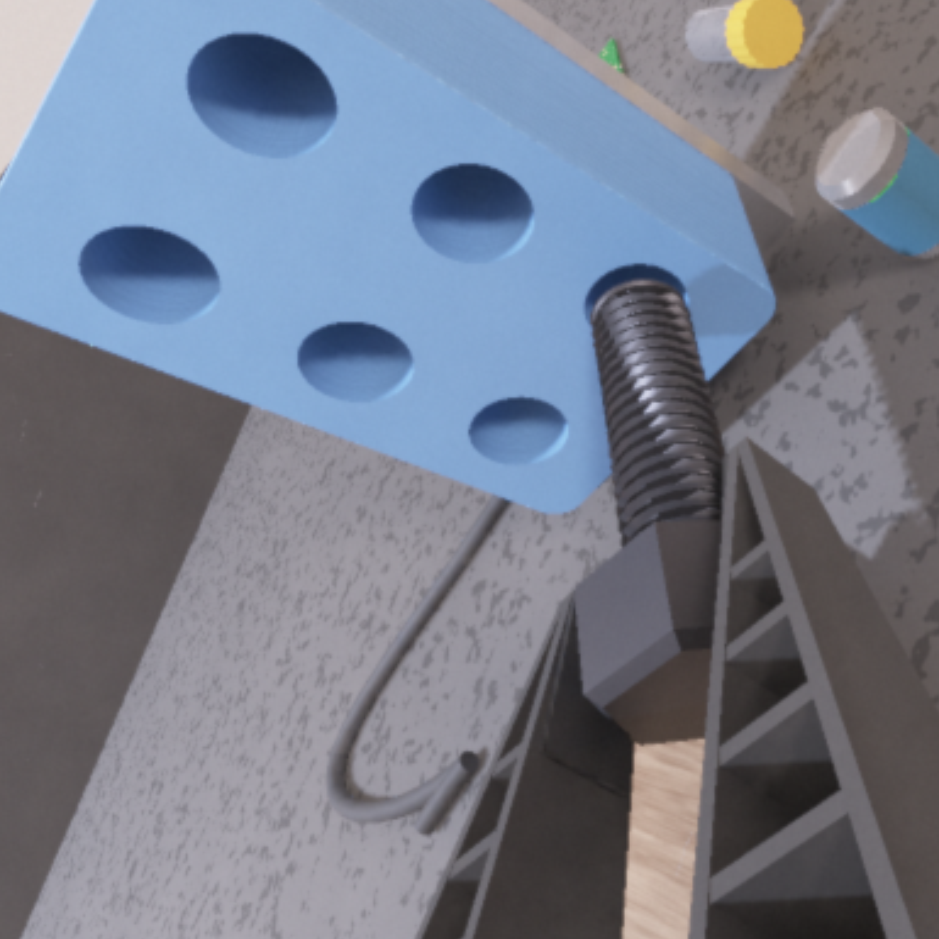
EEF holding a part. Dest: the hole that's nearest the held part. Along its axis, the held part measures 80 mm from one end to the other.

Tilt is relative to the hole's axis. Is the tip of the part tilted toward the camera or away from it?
toward
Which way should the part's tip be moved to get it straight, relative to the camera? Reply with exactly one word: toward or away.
away
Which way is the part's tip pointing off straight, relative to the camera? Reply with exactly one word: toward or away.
toward
